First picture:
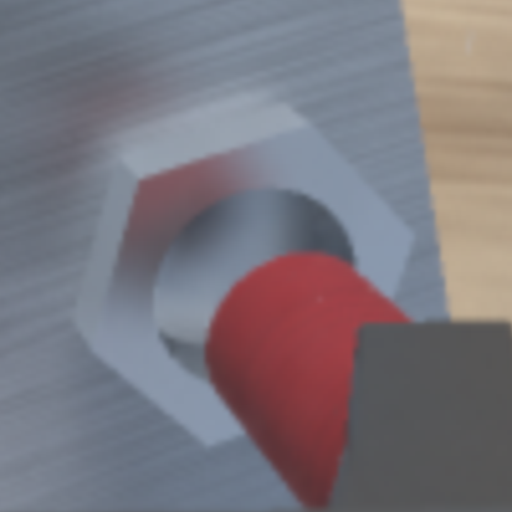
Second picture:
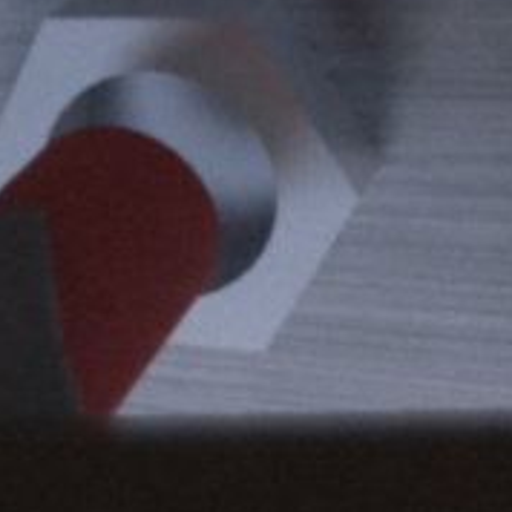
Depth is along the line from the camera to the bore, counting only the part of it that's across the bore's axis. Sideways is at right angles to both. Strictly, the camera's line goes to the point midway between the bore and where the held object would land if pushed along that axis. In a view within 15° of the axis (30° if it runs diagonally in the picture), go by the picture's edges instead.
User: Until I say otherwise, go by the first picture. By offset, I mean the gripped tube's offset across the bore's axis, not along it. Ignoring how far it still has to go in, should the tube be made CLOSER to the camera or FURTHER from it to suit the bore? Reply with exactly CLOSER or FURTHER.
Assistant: CLOSER
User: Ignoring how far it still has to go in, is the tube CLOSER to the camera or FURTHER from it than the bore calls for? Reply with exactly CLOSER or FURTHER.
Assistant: FURTHER
